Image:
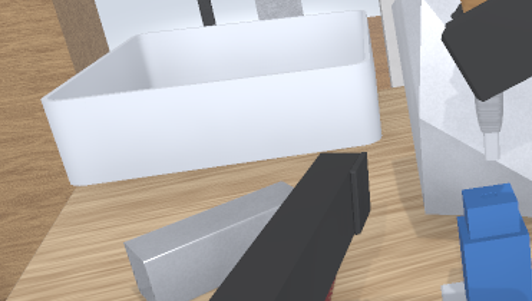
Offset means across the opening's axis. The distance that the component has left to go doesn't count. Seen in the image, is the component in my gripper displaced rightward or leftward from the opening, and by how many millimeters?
Rightward, 1.7 mm

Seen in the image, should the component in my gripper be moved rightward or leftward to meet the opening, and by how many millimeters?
Leftward, 1.7 mm

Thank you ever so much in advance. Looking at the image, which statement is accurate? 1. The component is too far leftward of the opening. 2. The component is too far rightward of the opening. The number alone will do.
2
